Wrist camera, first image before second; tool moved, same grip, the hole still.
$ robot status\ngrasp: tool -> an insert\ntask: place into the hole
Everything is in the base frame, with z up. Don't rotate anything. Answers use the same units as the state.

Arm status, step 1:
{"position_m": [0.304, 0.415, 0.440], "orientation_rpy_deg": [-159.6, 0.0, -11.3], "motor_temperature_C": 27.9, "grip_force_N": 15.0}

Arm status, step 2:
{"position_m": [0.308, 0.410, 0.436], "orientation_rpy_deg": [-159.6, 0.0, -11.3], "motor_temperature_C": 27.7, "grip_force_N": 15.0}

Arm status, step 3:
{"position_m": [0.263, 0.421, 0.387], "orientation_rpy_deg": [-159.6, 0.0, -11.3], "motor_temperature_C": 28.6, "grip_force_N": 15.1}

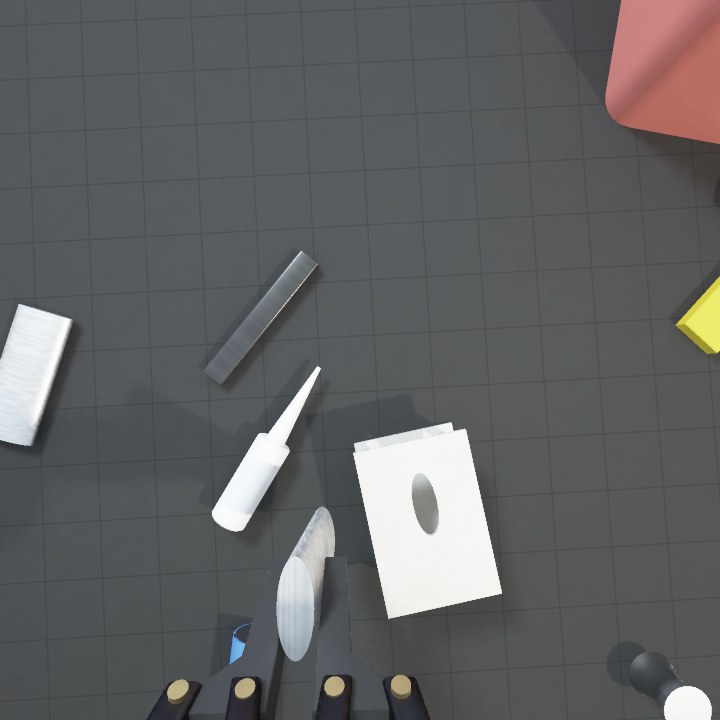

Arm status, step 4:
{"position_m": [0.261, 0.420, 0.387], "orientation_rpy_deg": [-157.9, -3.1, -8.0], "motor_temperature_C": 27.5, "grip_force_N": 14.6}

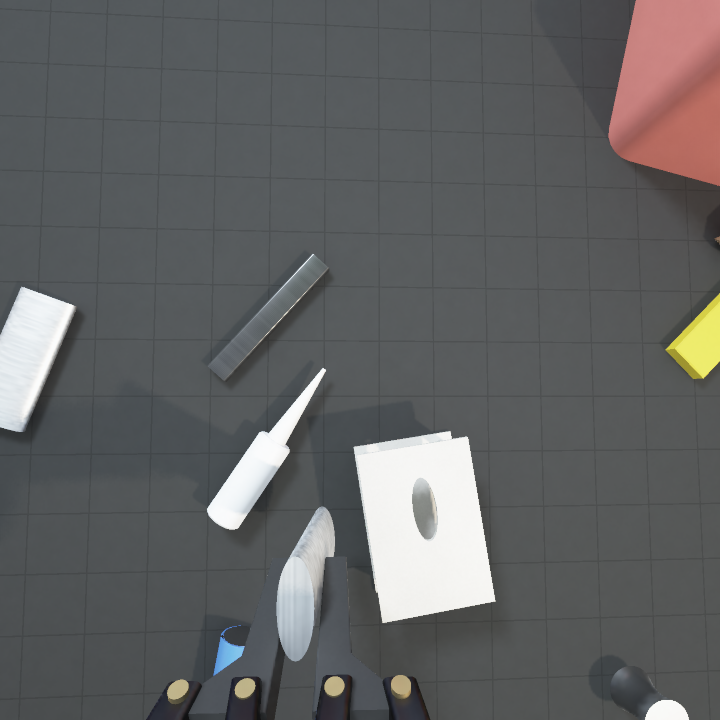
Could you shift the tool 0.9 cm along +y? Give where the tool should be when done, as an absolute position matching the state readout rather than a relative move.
[0.261, 0.429, 0.387]
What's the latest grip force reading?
14.6 N
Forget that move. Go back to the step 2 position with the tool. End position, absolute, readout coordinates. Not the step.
[0.308, 0.410, 0.436]
